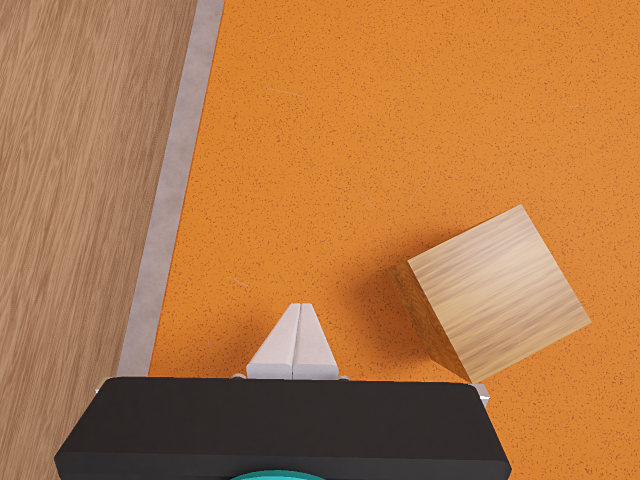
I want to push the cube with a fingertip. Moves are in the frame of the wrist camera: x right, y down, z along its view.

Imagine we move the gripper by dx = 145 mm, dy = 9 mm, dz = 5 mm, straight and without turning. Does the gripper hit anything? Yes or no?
Yes

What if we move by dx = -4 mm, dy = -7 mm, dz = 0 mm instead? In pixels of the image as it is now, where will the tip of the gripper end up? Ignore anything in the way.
[293, 297]

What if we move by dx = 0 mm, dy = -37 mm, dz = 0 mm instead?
[301, 234]

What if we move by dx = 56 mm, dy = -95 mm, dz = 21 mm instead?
[408, 126]

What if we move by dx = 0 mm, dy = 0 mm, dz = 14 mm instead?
[303, 307]
